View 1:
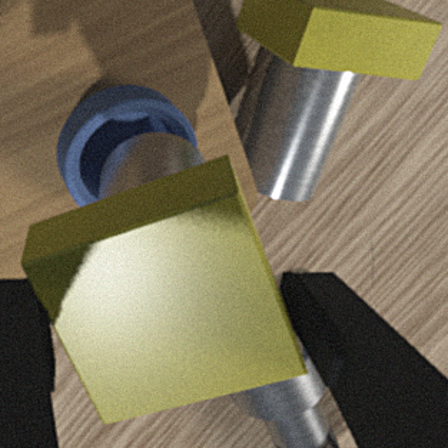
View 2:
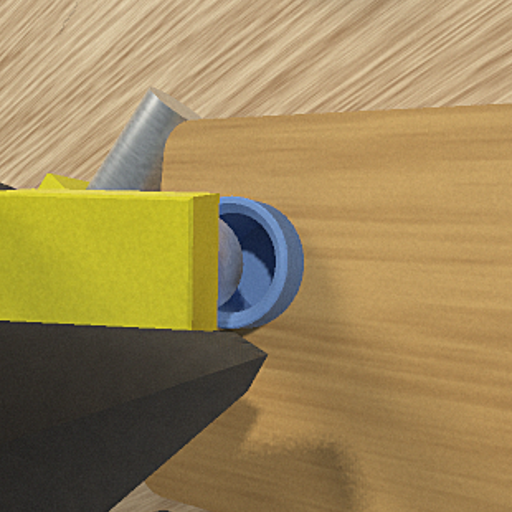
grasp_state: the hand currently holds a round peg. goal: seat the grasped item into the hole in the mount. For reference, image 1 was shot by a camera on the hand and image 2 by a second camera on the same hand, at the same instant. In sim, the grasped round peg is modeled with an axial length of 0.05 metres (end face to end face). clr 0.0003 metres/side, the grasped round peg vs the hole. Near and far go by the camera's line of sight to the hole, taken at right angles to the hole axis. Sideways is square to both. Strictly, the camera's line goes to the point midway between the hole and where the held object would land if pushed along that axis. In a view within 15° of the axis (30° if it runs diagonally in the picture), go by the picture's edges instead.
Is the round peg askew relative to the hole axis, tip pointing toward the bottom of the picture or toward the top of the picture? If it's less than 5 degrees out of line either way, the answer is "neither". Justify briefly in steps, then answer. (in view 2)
Tip at (192, 261)
50 mm back along its center line: (85, 305)
If it were straight, that would be at (20, 245)
The difference has a component of 52.4 px toward the bottom of the picture
At about 6.67 px/mm, that's 52.4 / 6.67 = 7.9 mm
Its back end leans asin(7.9 / 50) = 9° that way, so its tip points toward the top of the picture
Final answer: Up
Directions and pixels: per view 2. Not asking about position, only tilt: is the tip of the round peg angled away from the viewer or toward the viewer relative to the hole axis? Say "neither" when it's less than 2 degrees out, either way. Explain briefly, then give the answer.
Tip at (192, 261)
50 mm back along its center line: (85, 305)
If it were straight, that would be at (20, 245)
The difference has a component of 60.7 px toward the viewer
At about 4.97 px/mm, that's 60.7 / 4.97 = 12.2 mm
Its back end leans asin(12.2 / 50) = 14° that way, so its tip points away from the viewer
Final answer: Away
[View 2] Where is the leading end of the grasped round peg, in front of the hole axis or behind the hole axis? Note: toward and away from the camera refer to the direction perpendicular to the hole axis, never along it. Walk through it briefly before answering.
View 2: tip at (192, 261), hole at (225, 262)
View 1: tip at (154, 182), hole at (132, 164)
Let g be the gap along the axis, d the offset away from view 2's camera, and s the offset downward in view 2
s ≈ 0.6 mm
In view 2 it looks 7.0 mm out along the axis: 0.49 g + 0.87 d = 7.0
In view 1 it looks 1.5 mm across the axis (right is positive): 0.98 d + 0.18 s = 1.5
Solving: g = 11.8 mm, d = 1.4 mm
Final answer: Behind
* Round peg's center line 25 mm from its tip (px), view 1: (158, 240)
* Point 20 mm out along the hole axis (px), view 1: (162, 207)
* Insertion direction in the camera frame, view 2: [0.54, 0.03, 0.84]
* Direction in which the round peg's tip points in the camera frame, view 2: [0.33, -0.15, 0.93]
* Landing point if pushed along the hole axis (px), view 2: (220, 264)
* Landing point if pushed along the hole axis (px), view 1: (137, 159)
